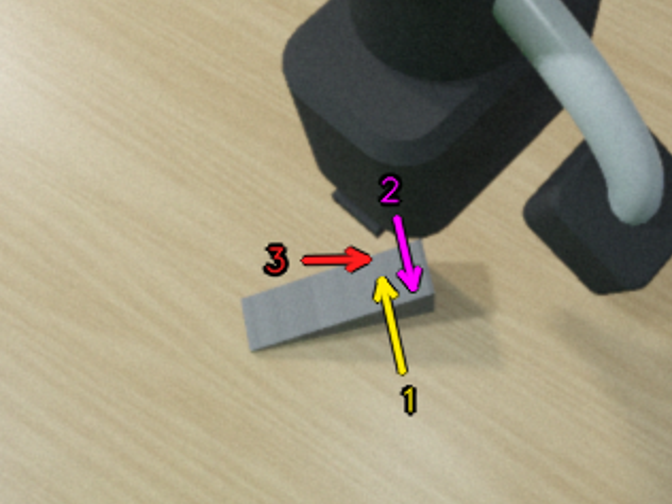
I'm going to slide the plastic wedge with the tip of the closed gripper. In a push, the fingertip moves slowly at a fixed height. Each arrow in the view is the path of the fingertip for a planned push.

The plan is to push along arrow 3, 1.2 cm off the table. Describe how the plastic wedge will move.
It slides along with almost no turn.
